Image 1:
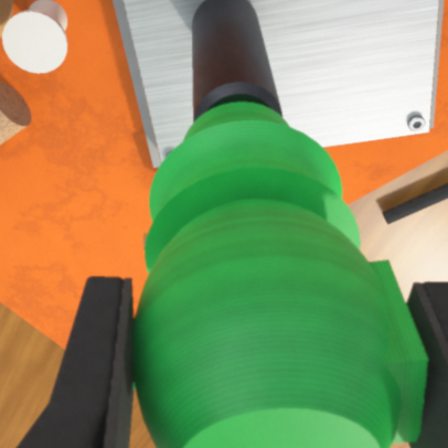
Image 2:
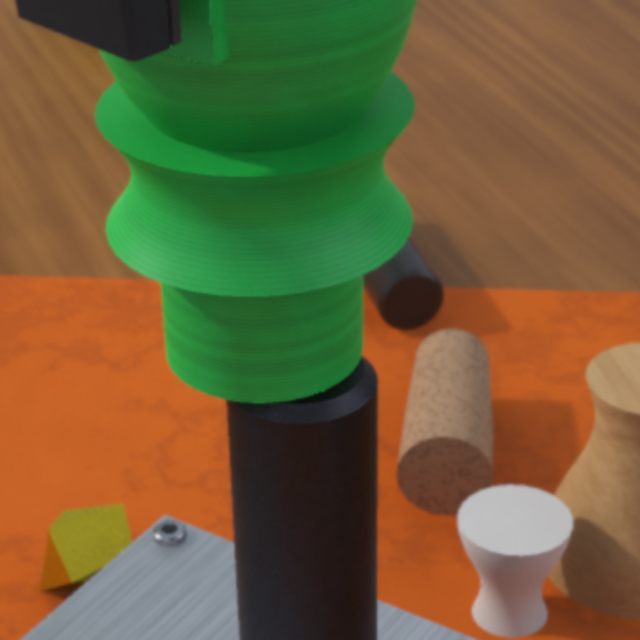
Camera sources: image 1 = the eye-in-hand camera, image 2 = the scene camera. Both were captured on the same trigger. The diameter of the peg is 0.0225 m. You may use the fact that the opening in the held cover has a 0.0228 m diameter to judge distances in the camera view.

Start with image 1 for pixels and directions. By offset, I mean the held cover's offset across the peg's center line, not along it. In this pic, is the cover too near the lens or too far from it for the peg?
Too far

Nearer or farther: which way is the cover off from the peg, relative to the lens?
Farther

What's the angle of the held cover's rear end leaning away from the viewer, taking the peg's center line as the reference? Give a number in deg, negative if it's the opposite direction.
0
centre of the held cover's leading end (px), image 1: (238, 153)
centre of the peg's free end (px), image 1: (238, 127)
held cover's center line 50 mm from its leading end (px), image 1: (256, 296)
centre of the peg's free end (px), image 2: (301, 368)
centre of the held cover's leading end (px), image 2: (264, 349)
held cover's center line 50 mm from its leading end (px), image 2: (252, 28)
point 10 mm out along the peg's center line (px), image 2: (299, 309)
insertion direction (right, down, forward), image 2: [0.02, 0.83, 0.56]
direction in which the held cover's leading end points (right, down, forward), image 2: [0.02, 0.83, 0.56]
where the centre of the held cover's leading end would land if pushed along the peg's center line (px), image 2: (264, 352)
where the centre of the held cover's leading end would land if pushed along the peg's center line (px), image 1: (238, 151)
